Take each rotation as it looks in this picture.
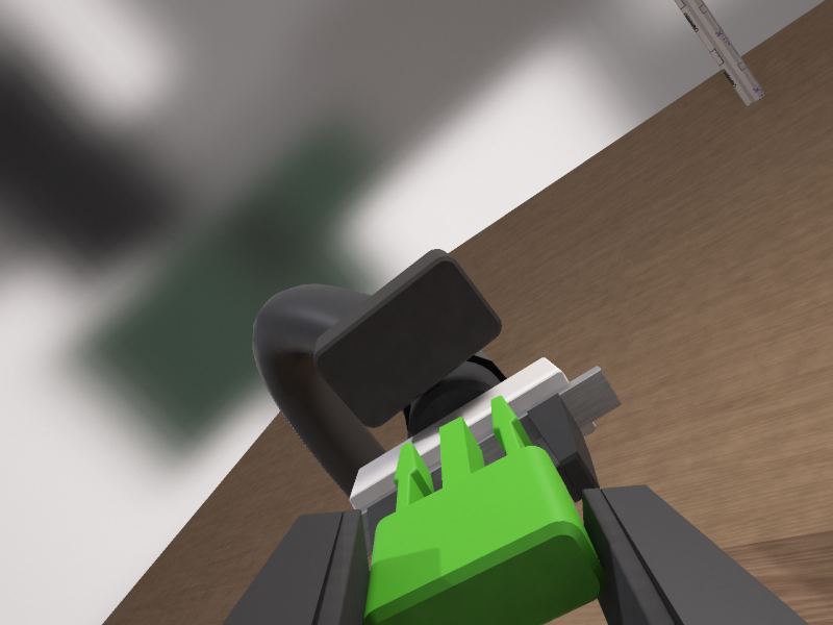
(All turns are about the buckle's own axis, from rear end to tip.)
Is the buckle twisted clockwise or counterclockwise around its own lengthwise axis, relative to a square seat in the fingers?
counterclockwise
